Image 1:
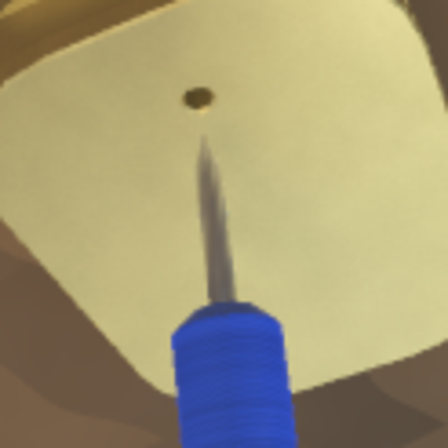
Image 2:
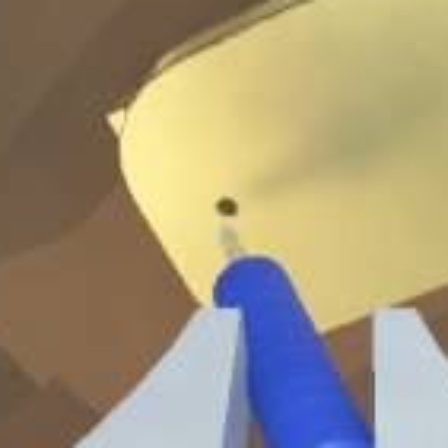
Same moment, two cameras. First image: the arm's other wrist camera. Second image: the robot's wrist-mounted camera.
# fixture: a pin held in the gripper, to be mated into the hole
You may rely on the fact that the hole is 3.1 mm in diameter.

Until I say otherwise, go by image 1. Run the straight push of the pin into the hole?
No. Swing the pin's rear end 2 degrees to the right and 17 degrees nearer to the camera, pivoting on its tip. Then push it straight in.

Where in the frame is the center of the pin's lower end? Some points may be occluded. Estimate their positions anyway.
(203, 135)

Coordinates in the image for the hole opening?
(198, 101)

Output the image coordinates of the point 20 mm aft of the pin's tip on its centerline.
(224, 316)

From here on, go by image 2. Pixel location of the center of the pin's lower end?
(222, 224)

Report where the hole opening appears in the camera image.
(226, 209)

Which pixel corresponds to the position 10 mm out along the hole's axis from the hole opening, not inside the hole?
(219, 237)

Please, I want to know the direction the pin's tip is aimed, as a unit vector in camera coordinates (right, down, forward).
[-0.29, -0.48, 0.83]

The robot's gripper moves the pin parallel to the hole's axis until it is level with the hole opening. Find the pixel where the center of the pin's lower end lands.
(226, 209)

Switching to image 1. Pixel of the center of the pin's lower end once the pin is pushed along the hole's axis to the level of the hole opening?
(197, 101)

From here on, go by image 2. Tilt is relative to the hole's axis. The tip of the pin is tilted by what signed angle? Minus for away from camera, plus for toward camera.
-5°

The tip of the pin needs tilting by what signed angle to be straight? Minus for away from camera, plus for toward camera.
+5°
